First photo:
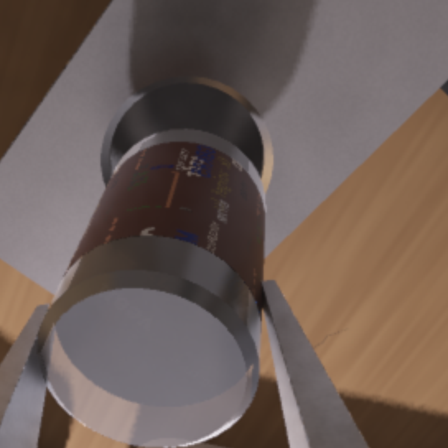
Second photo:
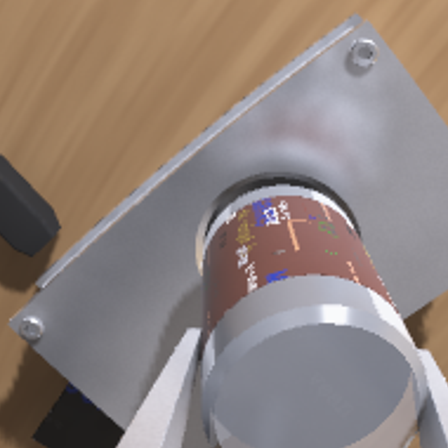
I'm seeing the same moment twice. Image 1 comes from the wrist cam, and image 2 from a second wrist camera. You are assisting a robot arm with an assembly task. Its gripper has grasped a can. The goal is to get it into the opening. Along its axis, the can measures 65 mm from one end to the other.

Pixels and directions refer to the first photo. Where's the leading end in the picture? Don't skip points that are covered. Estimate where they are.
(186, 202)
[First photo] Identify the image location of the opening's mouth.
(186, 165)
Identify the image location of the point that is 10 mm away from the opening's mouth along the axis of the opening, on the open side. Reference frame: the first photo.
(185, 180)
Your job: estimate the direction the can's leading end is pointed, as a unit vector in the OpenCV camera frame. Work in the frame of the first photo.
[0.14, -0.58, 0.80]
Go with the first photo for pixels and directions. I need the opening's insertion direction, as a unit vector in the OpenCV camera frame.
[0.05, -0.56, 0.83]
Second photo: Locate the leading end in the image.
(280, 257)
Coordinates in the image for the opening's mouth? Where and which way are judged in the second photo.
(278, 251)
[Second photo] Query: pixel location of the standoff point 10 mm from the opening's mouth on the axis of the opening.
(278, 267)
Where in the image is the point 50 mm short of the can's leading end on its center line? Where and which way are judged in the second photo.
(306, 366)
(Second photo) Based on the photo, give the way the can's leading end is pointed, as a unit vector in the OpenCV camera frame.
[-0.12, -0.53, 0.84]
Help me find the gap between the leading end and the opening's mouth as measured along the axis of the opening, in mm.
13.5 mm
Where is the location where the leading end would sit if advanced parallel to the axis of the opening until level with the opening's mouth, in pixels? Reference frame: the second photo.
(280, 236)
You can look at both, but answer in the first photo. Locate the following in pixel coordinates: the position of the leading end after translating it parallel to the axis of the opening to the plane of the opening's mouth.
(187, 181)
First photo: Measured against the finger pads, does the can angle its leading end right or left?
right
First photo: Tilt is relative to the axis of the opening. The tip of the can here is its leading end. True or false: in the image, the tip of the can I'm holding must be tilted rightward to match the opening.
False
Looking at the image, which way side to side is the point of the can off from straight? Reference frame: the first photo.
Right
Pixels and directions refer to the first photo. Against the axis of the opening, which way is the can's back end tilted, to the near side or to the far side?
far side
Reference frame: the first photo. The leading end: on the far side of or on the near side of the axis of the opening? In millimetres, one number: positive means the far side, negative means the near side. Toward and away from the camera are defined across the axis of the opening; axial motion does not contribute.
4.2
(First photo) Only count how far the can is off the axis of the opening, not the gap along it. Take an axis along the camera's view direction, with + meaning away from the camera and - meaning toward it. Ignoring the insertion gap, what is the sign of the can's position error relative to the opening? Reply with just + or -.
+
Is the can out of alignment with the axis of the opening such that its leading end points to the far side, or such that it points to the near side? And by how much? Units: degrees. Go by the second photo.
far side, 1°
